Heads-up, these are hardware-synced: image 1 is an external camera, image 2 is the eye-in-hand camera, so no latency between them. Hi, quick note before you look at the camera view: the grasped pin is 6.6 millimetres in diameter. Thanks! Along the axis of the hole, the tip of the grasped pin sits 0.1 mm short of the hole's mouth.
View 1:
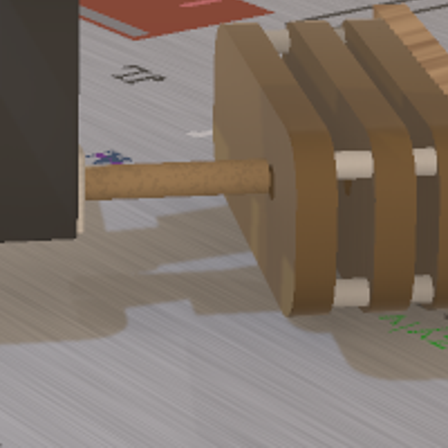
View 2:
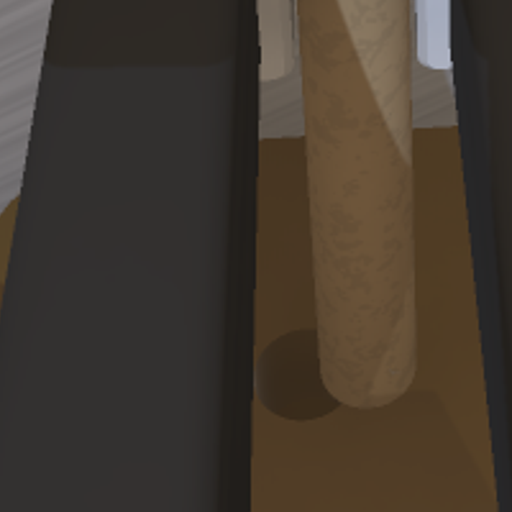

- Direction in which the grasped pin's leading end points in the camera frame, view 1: [0.98, -0.01, 0.17]
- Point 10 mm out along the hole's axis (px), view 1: [220, 184]
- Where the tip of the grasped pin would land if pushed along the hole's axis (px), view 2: [368, 365]
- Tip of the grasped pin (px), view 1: [266, 175]
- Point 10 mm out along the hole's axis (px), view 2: [298, 276]
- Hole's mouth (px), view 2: [305, 373]
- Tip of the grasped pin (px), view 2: [368, 364]
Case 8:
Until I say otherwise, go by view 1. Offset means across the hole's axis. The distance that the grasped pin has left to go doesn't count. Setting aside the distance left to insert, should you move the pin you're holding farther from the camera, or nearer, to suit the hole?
Nearer
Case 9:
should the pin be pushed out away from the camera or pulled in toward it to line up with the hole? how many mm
pulled in toward the camera, 4.1 mm
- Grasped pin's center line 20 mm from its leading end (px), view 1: [164, 180]
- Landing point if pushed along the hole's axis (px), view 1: [267, 175]
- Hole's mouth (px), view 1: [271, 182]
